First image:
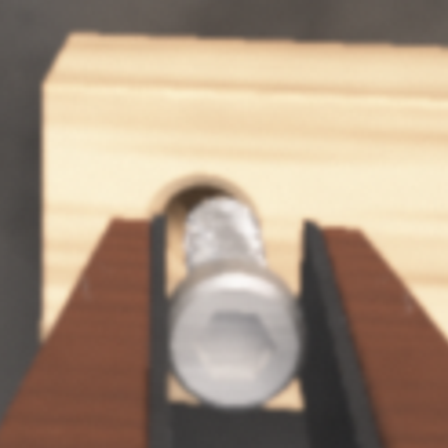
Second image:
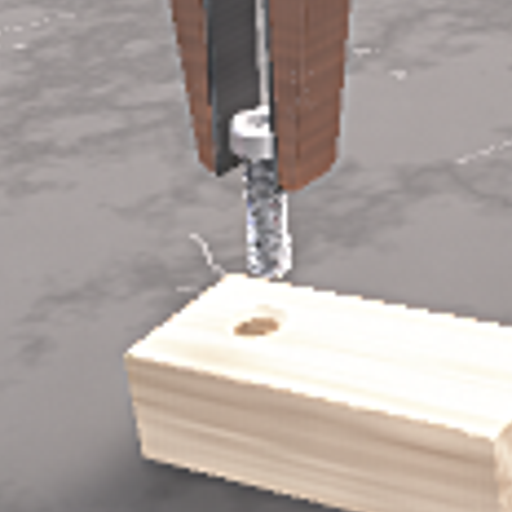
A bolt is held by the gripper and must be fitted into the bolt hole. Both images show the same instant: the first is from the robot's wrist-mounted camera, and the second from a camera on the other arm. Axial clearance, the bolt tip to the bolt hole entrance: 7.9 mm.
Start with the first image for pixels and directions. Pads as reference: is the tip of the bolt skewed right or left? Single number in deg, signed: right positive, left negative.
0
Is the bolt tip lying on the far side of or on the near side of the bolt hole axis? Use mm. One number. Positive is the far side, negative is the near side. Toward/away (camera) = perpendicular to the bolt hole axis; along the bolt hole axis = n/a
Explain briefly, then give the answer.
The first image: tip at (222, 233), bolt hole at (202, 231)
The second image: tip at (269, 267), bolt hole at (256, 320)
Let g be the gap along the axis, d the offset away from the first image's camera, and s the offset to the right in the first image
s ≈ 1.6 mm
In the first image it looks -0.1 mm out along the axis: 0.34 g + 0.94 d - 0.01 s = -0.1
In the second image it looks 7.4 mm out along the axis: 0.89 g - 0.31 d - 0.33 s = 7.4
Solving: g = 7.9 mm, d = -2.9 mm
=> -2.9
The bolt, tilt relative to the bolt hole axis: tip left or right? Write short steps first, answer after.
Tip at (222, 233)
20 mm back along its center line: (232, 326)
If it were straight, that would be at (207, 335)
The difference has a component of 23.6 px right
At about 15.2 px/mm, that's 23.6 / 15.2 = 1.6 mm
Its back end leans asin(1.6 / 20) = 5° that way, so its tip points left
=> Left
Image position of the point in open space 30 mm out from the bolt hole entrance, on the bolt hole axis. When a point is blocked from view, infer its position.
(174, 383)
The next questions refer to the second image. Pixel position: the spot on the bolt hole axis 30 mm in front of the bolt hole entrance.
(226, 134)
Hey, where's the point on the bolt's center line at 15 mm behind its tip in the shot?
(264, 174)
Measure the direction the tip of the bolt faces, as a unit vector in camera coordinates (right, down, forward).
[0.05, 0.89, 0.45]
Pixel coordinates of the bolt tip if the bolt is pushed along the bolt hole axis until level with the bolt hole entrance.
(277, 314)
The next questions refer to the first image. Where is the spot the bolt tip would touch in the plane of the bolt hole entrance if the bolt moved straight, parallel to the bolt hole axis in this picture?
(227, 201)
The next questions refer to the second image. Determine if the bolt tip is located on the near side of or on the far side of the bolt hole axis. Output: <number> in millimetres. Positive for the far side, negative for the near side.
0.8
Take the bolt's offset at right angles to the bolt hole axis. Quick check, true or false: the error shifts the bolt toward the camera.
False
